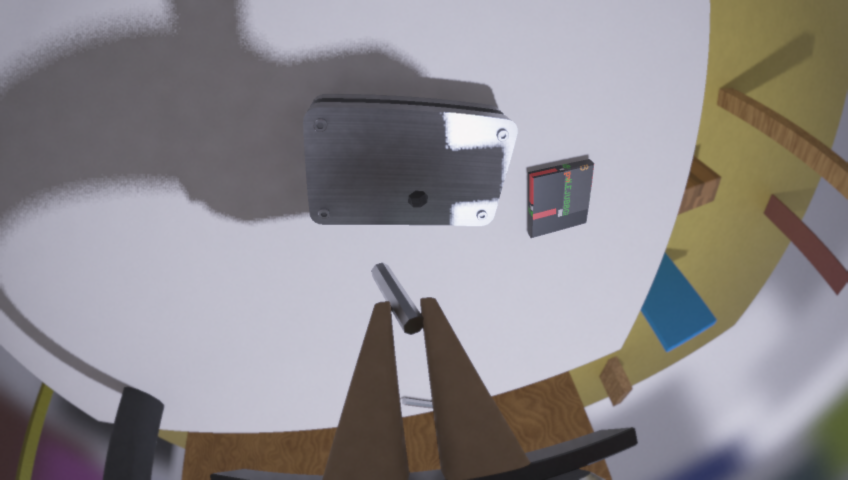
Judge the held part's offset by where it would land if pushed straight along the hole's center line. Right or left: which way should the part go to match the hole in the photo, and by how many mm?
Right, 17.2 mm
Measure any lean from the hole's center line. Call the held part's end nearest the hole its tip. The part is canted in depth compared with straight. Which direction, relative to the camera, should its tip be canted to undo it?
Toward the camera
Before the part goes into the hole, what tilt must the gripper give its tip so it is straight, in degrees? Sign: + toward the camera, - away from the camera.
+10°
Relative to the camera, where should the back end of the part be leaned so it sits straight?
Away from the camera
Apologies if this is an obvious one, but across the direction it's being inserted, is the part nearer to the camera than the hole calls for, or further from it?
further
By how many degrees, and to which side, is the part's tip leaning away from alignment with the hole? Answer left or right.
17 degrees, left
